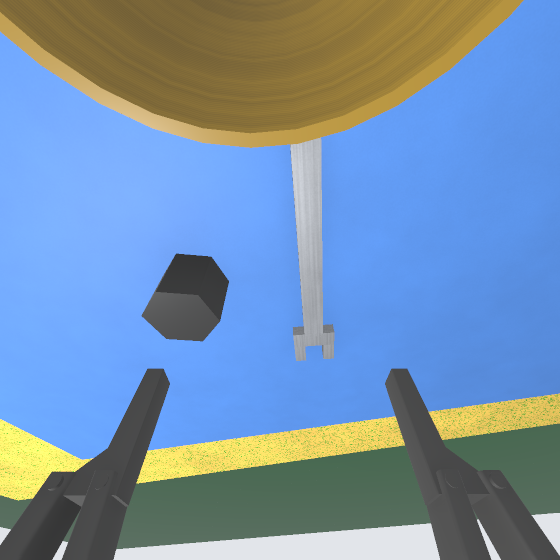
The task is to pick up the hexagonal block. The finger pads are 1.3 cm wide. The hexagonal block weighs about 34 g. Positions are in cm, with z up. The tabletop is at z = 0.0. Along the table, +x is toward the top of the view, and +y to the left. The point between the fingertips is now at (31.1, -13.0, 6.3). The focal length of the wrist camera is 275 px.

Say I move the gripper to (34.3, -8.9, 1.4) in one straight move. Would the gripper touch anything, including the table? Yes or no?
No

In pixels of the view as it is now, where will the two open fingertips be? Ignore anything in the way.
(102, 262) and (297, 262)

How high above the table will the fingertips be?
1.4 cm
